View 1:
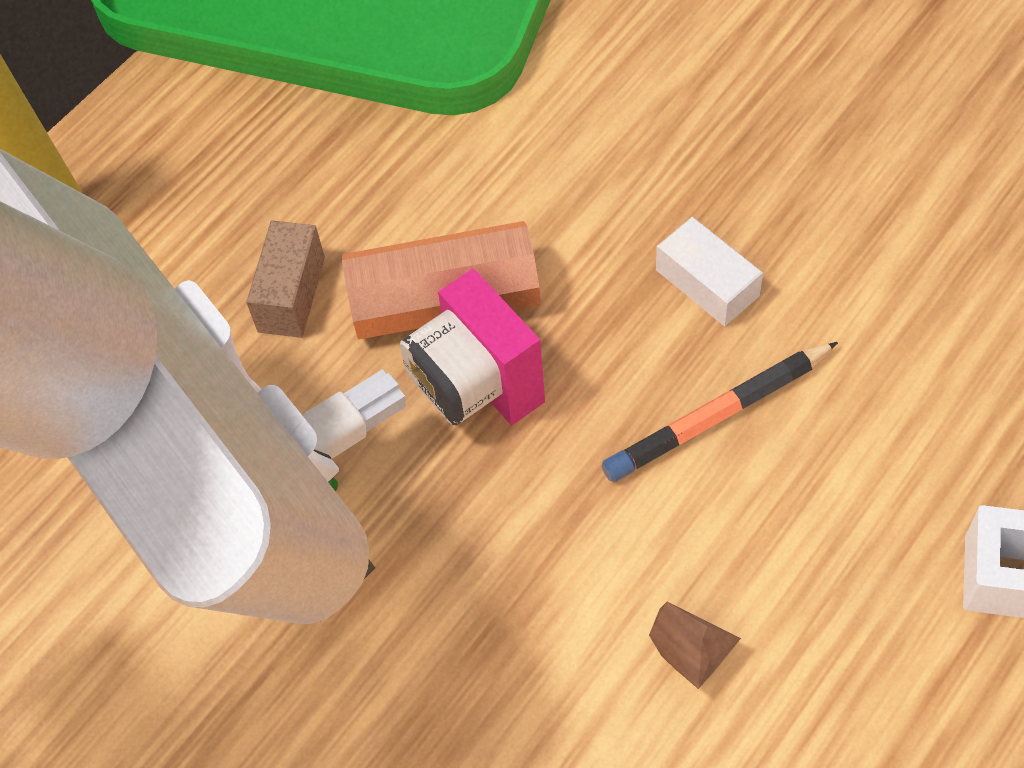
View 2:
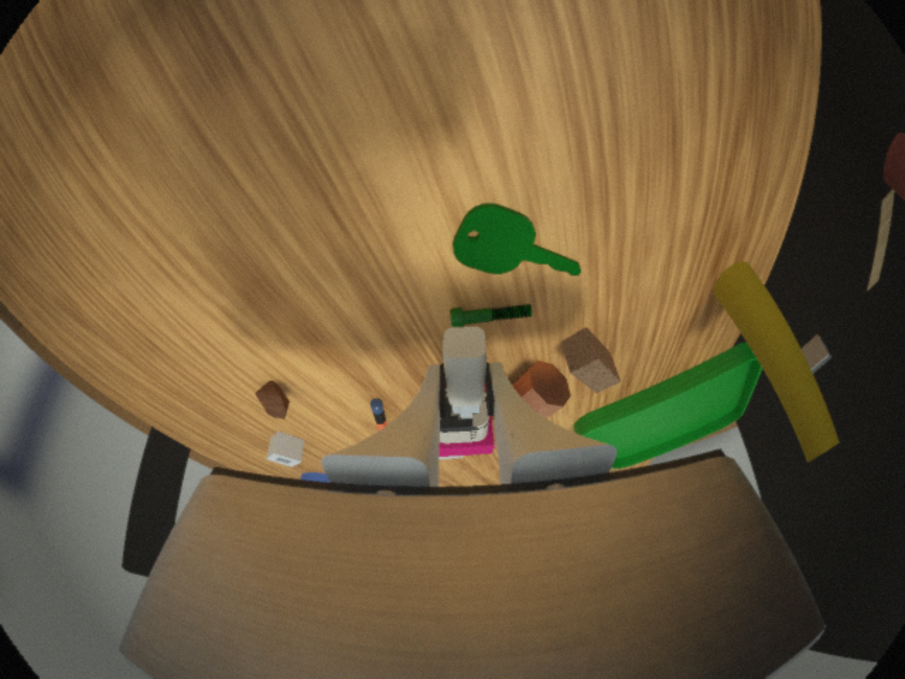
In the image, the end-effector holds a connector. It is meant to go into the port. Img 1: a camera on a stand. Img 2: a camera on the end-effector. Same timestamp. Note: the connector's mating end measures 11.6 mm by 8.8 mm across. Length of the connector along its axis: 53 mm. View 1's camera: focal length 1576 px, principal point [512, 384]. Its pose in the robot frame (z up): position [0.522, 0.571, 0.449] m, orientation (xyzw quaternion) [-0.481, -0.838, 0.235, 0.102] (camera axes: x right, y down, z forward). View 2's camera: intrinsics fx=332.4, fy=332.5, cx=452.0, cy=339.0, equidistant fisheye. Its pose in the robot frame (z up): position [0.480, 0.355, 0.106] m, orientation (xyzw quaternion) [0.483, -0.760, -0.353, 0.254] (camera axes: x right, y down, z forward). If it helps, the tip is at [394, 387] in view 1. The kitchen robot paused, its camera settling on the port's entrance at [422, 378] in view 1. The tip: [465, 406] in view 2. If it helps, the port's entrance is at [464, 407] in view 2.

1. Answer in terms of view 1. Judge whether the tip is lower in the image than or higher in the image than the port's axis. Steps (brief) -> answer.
Tip at [394, 387], port at [422, 378]
Gap along the axis ≈ 9.3 mm
Pushed straight in, it lands at [419, 370]
Its miss has a component of 8.3 px up in the image
Scale that way ≈ 3.3 px/mm
Offset = 8.3 / 3.3 = 2.5 mm
Final answer: higher

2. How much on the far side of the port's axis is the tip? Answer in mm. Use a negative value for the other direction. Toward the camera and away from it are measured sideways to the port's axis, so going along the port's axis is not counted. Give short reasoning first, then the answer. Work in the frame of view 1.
View 1: tip at [394, 387], port at [422, 378]
View 2: tip at [465, 406], port at [464, 407]
Let g be the gap along the axis, d the offset away from view 1's camera, and s the offset downward in view 1
s ≈ -2.5 mm
In view 1 it looks 8.3 mm out along the axis: 0.98 g + 0.22 d = 8.3
In view 2 it looks 0.2 mm out along the axis: 0.45 g + 0.8 d + 0.39 s = 0.2
Solving: g = 9.3 mm, d = -3.8 mm
Final answer: -3.8

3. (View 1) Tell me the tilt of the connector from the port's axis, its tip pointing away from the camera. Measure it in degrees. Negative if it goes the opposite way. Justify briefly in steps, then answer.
Tip at [394, 387]
20 mm back along its center line: [339, 422]
If it were straight, that would be at [340, 424]
The difference has a component of 0.8 px towards the camera
At about 0.54 px/mm, that's 0.8 / 0.54 = 1.5 mm
Its rear end leans asin(1.5 / 20) = 4° that way, so its tip points away from the camera
Final answer: +4
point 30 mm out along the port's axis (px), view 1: [341, 434]
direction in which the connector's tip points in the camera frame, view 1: [0.79, -0.51, 0.33]
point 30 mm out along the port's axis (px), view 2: [463, 374]
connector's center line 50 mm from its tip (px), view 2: [464, 347]
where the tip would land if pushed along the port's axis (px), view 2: [466, 415]

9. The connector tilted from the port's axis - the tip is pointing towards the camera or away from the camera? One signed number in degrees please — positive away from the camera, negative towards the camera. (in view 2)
+5

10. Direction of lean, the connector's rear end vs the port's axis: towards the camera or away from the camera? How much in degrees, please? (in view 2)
towards, 5°
